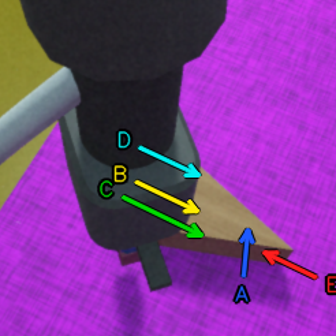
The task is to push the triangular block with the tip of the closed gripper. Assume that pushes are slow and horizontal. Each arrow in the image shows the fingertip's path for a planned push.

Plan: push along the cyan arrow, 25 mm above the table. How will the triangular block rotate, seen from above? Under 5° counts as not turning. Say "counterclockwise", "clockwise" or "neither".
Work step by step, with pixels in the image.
The push goes from (140, 147) to (197, 174).
In the image, it goes mostly right.
The center of mass is at (208, 219). Projected to the push's height, it's at (210, 213).
The push's line passes above the center of mass.
Pushing right, above the center of mass, turns it clockwise.
Answer: clockwise
